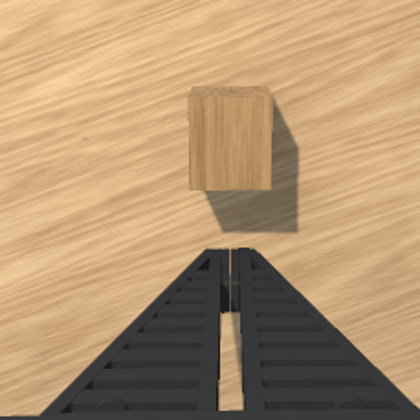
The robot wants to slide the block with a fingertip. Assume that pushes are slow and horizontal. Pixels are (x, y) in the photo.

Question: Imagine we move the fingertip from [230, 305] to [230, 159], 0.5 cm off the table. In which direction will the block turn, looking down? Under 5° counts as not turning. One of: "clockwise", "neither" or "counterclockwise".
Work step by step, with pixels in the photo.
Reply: In the photo, it goes mostly up.
The center of mass is at [230, 135].
The push's line passes through the center of mass.
Pushing up, through the center of mass, slides it with almost no turn.
Answer: neither
